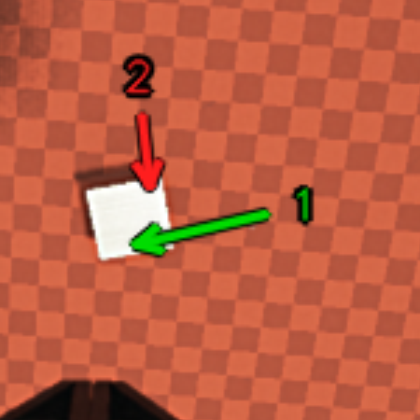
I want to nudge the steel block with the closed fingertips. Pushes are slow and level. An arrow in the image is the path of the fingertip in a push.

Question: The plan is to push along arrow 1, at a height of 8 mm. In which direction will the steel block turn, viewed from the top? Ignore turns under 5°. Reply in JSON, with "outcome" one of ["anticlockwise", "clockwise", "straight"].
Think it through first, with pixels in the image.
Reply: The push goes from [265, 214] to [136, 244].
In the image, it goes mostly left.
The center of mass is at [129, 211].
The push's line passes below the center of mass.
Pushing left, below the center of mass, turns it clockwise.
Answer: {"outcome": "clockwise"}
